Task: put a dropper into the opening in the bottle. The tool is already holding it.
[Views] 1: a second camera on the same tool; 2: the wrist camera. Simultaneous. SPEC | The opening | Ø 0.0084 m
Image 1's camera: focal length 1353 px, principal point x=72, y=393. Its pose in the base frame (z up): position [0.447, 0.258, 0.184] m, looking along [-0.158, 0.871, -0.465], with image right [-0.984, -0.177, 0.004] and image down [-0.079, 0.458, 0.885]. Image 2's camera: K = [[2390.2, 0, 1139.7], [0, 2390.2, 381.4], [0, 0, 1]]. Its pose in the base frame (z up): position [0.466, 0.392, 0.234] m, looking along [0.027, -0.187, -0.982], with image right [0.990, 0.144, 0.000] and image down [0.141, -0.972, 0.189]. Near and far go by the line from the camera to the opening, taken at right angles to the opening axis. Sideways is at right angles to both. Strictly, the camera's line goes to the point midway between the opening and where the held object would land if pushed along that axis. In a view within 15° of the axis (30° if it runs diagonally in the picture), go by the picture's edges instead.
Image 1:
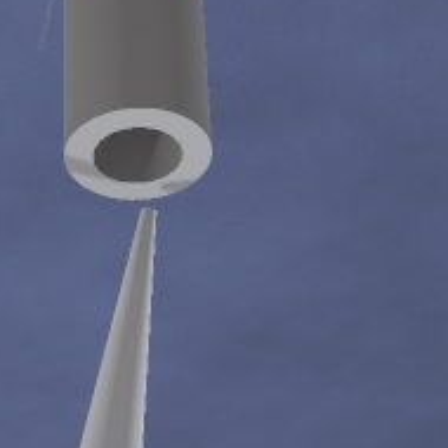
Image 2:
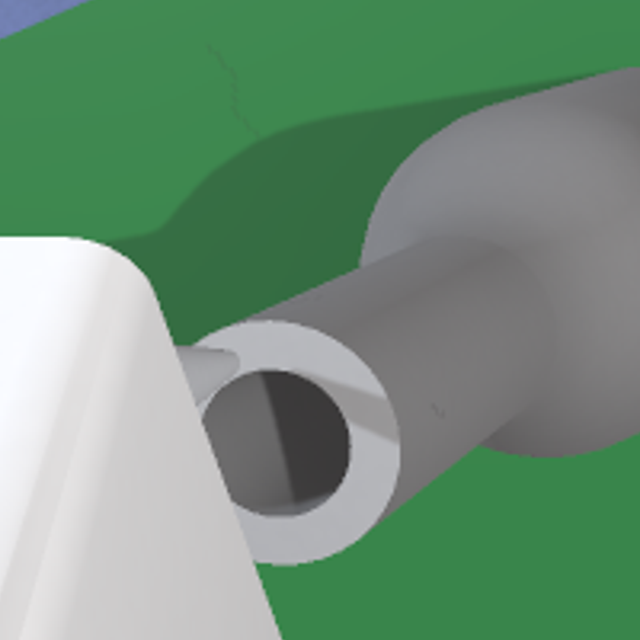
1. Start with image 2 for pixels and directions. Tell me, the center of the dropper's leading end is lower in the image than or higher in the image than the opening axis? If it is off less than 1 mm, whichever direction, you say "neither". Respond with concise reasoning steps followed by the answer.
Tip at x=225, y=363, opening at x=275, y=443
Gap along the axis ≈ 2.7 mm
Pushed straight in, it lands at x=244, y=354
Its miss has a component of 93.5 px toward the top of the picture
Scale that way ≈ 18.49 px/mm
Offset = 93.5 / 18.49 = 5.1 mm
Final answer: Higher
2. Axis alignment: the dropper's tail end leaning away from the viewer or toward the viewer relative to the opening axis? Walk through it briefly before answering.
Tip at x=225, y=363
10 mm back along its center line: x=181, y=376
If it were straight, that would be at x=150, y=400
The difference has a component of 37.4 px toward the viewer
At about 19.46 px/mm, that's 37.4 / 19.46 = 1.9 mm
Its tail end leans asin(1.9 / 10) = 11° that way, so its tip points away from the viewer
Final answer: Toward
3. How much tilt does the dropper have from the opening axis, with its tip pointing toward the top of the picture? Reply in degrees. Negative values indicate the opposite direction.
-1
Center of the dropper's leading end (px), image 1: x=148, y=211
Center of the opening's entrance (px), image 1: x=137, y=156
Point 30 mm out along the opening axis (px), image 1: x=147, y=447
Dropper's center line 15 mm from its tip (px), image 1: x=126, y=354
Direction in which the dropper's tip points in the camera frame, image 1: [0.16, -0.92, 0.36]
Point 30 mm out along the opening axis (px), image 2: x=26, y=594
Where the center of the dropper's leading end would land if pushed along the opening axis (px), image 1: x=147, y=188
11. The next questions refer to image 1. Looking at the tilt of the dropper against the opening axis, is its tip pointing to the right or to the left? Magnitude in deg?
10 degrees right
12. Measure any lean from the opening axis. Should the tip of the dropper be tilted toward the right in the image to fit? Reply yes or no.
no
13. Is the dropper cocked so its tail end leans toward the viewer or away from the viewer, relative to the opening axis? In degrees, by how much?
6 degrees away
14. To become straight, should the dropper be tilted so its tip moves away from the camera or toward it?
It should be tilted so its tip moves away from the camera.
